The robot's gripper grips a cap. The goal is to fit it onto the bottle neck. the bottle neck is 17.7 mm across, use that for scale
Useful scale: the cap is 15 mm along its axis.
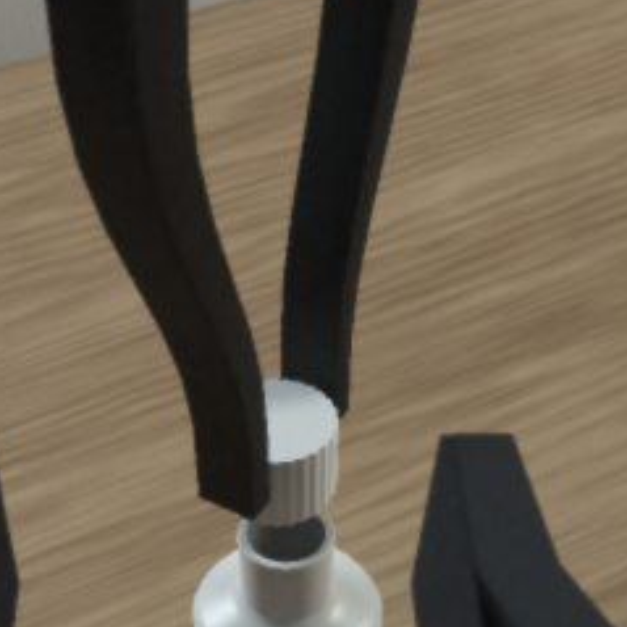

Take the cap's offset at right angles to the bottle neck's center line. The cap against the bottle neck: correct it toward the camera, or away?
toward the camera

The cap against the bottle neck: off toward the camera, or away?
away

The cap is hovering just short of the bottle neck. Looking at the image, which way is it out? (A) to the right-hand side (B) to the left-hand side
B
